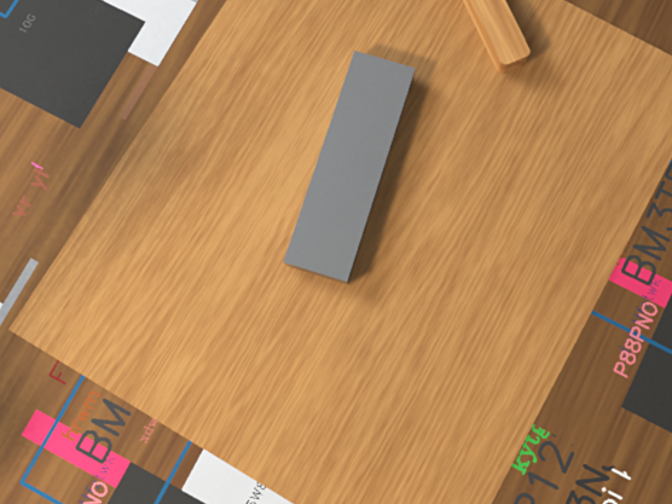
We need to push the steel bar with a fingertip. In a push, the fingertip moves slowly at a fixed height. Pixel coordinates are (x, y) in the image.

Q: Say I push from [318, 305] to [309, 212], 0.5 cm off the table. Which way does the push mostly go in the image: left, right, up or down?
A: up

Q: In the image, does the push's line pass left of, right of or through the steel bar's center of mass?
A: Left of it

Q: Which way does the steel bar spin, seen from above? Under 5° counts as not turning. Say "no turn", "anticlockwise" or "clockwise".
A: clockwise
